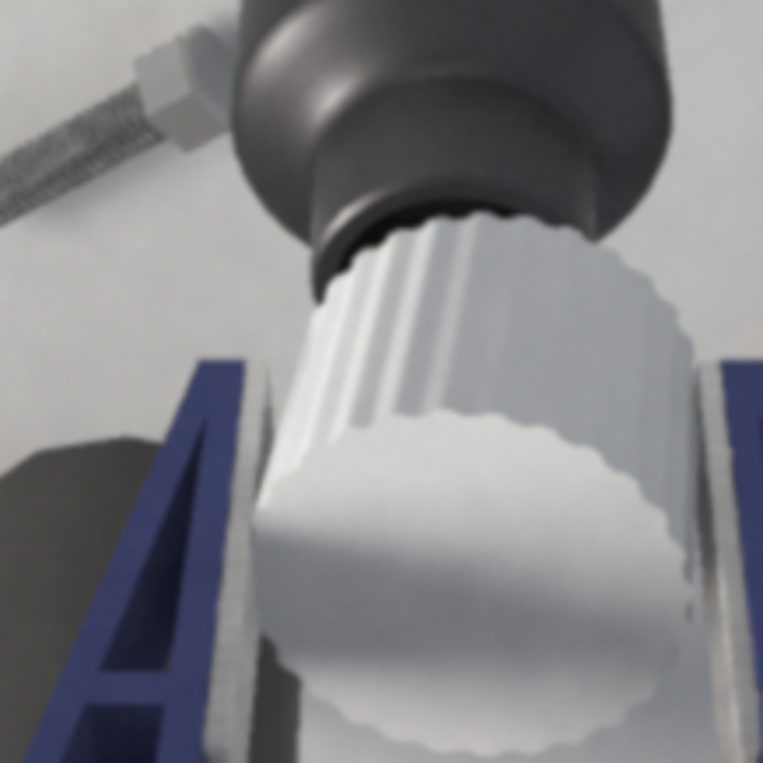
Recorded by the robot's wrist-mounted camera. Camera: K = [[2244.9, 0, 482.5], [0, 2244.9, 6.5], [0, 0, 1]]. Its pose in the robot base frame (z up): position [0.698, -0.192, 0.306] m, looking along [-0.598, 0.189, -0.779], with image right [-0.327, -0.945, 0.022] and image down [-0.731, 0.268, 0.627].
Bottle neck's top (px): [454, 284]
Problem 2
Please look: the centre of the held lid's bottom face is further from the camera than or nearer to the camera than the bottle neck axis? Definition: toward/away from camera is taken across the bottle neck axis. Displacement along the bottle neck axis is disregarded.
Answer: Nearer
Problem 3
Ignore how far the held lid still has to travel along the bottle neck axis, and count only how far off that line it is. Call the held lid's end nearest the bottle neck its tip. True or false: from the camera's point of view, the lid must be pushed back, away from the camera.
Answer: True
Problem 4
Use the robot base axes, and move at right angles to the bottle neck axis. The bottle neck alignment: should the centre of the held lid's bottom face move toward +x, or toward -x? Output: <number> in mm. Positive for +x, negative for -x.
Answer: -2.0
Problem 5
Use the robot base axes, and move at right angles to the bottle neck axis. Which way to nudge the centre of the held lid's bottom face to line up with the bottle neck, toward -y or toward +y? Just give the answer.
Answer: +y
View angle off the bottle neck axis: 46°
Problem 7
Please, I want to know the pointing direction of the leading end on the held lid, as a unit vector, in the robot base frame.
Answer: [-0.22, -0.06, -0.97]
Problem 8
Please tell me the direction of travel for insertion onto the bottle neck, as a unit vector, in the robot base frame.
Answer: [0.00, 0.00, -1.00]
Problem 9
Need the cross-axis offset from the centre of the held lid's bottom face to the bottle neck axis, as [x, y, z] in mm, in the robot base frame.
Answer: [-2.0, 3.6, 0.0]
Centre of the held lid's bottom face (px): [500, 381]
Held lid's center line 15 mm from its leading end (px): [473, 549]
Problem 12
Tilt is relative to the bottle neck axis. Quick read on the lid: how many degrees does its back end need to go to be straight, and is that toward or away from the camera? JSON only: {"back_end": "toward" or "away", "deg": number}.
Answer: {"back_end": "away", "deg": 11}
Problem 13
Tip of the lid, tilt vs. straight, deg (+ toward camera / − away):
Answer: -11°
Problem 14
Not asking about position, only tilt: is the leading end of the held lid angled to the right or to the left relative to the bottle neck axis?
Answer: Right
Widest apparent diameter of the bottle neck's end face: 289 px
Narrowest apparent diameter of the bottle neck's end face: 203 px
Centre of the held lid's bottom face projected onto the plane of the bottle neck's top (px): [496, 249]
